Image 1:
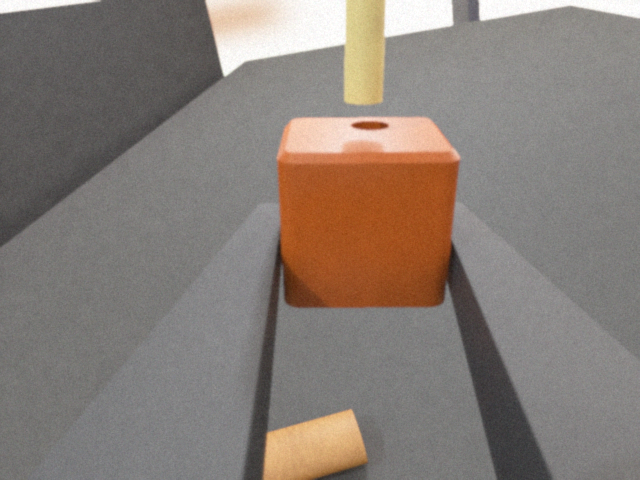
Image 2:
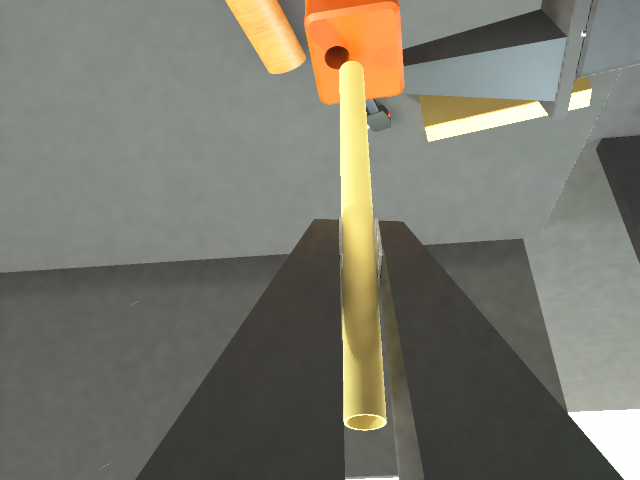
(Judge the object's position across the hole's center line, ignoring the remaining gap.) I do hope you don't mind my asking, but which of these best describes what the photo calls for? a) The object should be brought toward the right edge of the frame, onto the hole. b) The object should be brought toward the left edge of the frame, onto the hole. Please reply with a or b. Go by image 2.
b

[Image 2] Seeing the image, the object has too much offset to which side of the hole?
The right

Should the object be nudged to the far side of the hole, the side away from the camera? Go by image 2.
No

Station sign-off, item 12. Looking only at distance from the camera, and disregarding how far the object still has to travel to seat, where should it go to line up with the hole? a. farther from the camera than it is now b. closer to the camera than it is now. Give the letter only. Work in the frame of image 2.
b

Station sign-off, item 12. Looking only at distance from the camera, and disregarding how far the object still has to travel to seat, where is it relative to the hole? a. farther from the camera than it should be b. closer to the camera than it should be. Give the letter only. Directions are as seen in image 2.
a
